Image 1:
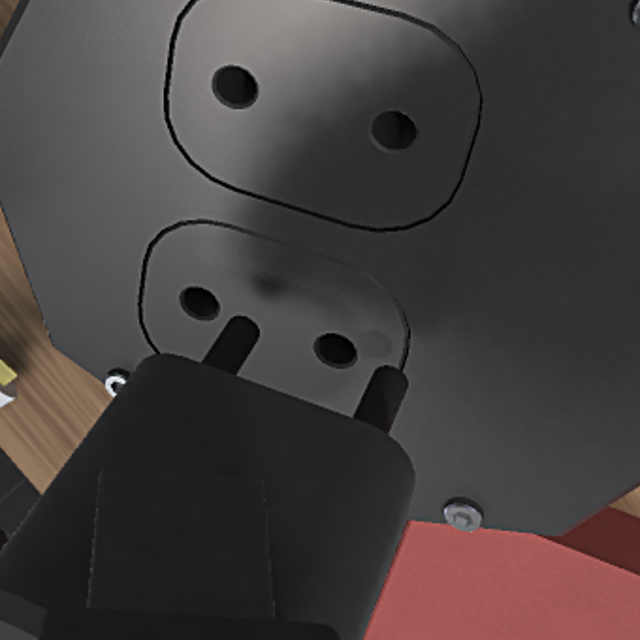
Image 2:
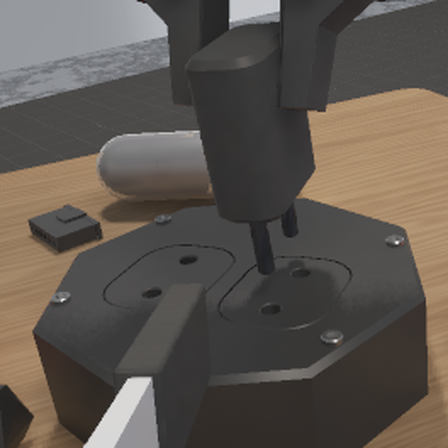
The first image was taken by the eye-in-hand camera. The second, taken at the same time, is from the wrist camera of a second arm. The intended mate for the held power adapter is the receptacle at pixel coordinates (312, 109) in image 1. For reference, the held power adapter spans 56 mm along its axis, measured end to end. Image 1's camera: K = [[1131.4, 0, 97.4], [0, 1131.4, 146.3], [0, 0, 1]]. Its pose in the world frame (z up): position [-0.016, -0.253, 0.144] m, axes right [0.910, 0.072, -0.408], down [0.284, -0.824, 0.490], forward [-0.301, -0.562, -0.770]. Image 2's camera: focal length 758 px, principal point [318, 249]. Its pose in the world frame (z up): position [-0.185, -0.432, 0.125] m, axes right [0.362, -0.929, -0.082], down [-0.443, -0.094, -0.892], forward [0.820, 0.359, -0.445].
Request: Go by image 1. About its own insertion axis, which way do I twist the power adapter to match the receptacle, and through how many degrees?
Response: Clockwise, through 3.9 degrees.
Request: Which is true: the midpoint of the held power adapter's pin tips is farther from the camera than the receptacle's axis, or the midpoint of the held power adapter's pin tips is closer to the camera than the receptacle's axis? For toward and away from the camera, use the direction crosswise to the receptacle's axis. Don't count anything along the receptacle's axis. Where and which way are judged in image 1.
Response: Farther
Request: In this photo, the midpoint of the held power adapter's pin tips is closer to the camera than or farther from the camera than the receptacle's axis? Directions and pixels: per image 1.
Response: Farther
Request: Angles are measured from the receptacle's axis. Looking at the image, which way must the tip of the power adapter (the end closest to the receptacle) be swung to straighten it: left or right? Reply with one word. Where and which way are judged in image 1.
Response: left
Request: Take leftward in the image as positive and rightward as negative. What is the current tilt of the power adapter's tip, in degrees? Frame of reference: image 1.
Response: -4.1°
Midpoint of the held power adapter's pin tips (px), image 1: [316, 352]
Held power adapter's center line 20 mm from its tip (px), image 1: [259, 457]
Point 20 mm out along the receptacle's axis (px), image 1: [261, 199]
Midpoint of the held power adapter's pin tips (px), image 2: [279, 252]
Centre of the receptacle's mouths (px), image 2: [170, 275]
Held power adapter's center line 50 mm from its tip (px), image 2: [245, 65]
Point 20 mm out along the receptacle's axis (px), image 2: [157, 207]
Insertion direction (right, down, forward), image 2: [0.08, 0.89, 0.45]
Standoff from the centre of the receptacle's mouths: 6.4 mm
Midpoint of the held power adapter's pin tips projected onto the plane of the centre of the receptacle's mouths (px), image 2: [282, 273]
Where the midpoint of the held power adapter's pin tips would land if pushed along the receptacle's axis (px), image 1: [329, 320]
